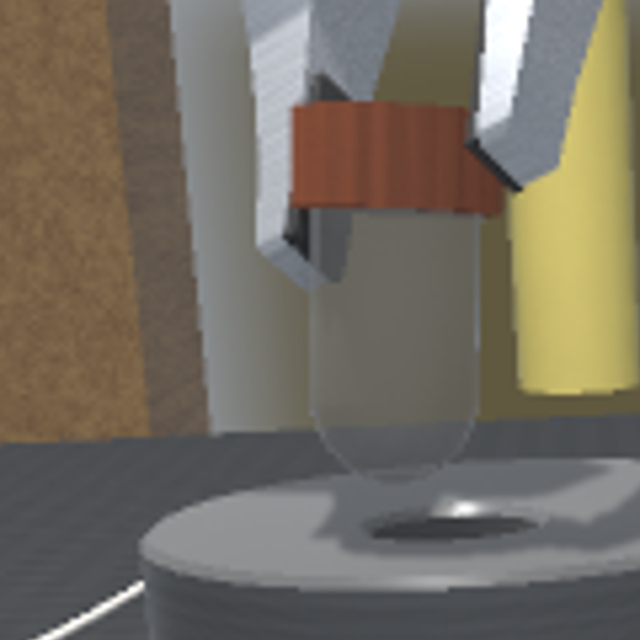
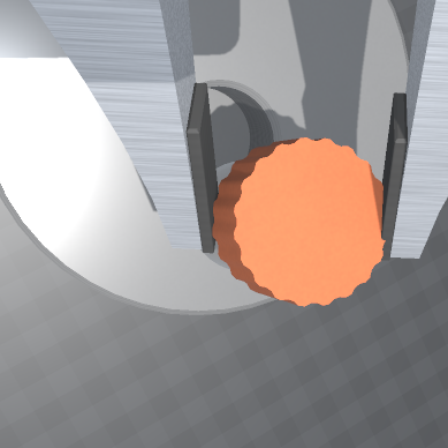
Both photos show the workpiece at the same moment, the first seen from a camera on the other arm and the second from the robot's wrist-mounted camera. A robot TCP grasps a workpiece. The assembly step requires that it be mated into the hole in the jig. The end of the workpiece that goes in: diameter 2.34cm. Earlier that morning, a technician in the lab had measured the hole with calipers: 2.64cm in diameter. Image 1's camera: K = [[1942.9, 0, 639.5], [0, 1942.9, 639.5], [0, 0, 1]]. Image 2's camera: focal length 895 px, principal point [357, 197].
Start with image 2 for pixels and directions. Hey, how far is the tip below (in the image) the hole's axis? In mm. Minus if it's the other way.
15.4

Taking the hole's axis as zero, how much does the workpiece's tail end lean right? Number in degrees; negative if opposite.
3

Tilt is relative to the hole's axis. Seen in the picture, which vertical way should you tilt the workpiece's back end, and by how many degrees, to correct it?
Down, 5°

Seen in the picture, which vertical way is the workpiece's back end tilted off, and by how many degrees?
Up, 5°
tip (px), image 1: [393, 481]
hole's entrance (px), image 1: [453, 521]
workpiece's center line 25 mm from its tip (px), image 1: [396, 303]
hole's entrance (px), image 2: [221, 143]
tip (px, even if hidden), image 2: [228, 214]
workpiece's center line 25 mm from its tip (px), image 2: [265, 217]
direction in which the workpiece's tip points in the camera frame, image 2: [-0.42, -0.01, 0.91]
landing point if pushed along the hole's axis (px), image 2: [218, 209]
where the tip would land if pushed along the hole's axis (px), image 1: [398, 541]
